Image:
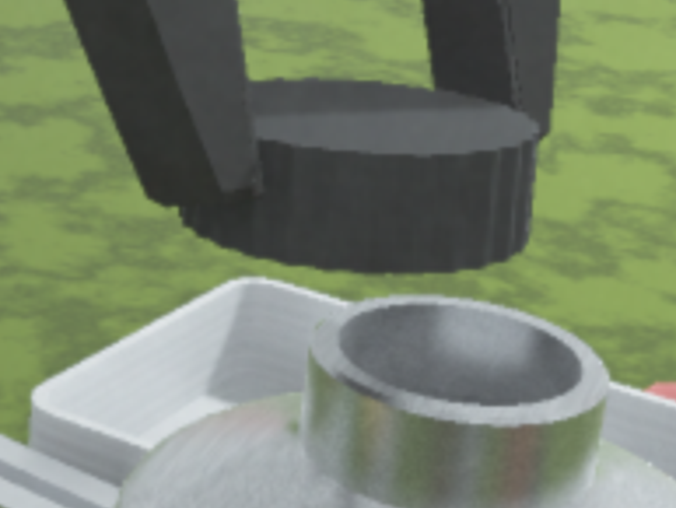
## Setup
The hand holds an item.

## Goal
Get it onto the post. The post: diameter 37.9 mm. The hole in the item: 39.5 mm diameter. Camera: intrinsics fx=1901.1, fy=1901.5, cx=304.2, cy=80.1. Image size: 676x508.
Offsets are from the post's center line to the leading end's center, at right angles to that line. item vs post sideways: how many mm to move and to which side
15.2 mm, right
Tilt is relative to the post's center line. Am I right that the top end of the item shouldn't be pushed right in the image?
No
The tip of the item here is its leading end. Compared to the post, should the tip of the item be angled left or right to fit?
Left.
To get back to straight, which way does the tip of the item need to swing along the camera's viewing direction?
Away from the camera
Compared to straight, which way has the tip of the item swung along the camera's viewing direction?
Toward the camera
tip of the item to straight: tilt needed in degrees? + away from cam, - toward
+4°
